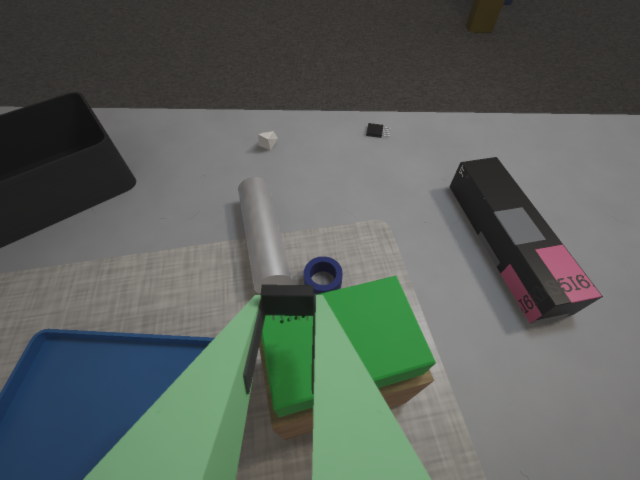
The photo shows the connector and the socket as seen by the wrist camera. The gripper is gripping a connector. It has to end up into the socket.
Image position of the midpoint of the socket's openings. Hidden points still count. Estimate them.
(295, 317)
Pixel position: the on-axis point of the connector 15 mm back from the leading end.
(289, 303)
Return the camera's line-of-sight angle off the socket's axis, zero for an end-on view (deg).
22
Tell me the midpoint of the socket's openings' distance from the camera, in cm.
16.1 cm
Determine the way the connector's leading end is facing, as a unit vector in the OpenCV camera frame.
[-0.03, 0.58, 0.81]
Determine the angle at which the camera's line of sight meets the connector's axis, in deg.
22
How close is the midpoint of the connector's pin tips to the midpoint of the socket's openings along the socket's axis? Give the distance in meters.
0.0181 m
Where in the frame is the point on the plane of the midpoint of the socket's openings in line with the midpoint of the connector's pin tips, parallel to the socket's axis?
(293, 333)
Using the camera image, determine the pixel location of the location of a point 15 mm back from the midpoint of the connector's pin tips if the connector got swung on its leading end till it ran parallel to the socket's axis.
(287, 304)
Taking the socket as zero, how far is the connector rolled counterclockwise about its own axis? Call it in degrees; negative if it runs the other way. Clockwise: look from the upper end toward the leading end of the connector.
-15
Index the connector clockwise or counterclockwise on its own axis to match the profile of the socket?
counterclockwise
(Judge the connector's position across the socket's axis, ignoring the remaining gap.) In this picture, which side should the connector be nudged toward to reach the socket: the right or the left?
It should be nudged toward the right.
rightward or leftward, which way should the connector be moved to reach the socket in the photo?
rightward
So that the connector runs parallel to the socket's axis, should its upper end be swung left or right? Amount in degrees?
2° left
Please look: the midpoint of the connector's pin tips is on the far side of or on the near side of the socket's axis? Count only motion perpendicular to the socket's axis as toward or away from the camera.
near side
